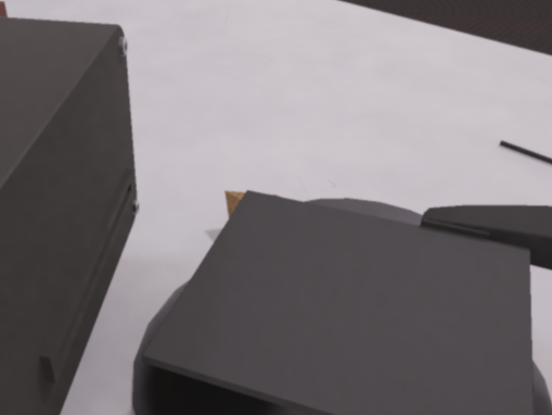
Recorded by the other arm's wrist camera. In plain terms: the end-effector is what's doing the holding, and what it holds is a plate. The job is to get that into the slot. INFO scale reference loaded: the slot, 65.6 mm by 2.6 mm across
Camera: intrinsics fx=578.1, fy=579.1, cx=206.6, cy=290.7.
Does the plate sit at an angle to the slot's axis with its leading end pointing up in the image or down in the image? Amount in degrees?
Up, 8°
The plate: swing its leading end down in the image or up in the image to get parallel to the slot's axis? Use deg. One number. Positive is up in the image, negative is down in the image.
-8
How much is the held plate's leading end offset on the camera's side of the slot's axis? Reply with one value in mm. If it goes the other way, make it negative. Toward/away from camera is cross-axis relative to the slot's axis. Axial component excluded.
0.8
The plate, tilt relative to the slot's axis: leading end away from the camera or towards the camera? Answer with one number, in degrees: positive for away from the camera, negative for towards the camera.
12
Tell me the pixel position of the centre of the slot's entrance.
x=100, y=258
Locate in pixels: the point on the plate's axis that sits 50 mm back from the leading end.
x=417, y=316
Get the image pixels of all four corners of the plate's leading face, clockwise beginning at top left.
x=245, y=190, x=245, y=197, x=143, y=359, x=143, y=352
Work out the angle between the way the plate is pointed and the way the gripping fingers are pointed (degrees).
0°
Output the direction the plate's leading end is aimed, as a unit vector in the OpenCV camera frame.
[-0.93, -0.25, 0.28]
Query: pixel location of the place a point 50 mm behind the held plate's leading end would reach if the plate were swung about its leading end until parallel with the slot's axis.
x=416, y=283
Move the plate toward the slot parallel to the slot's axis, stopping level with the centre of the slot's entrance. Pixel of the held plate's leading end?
x=100, y=252
